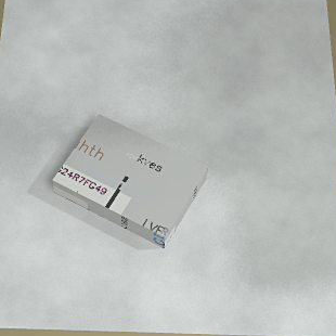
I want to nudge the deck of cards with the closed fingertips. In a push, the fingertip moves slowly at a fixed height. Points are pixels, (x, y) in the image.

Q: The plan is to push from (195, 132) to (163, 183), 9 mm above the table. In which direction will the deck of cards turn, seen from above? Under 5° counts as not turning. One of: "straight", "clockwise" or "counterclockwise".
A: clockwise
